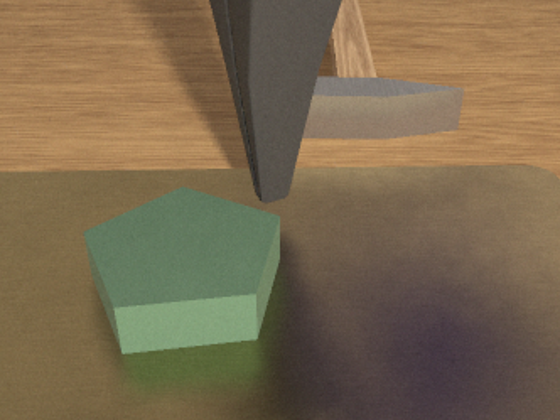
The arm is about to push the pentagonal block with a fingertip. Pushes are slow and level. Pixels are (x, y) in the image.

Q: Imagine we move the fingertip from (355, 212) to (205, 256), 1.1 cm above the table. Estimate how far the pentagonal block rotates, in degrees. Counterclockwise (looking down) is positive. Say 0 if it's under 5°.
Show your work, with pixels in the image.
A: In the image, it goes mostly left.
The center of mass is at (186, 265).
The push's line passes through the center of mass.
Pushing left, through the center of mass, slides it with almost no turn.
Answer: 0
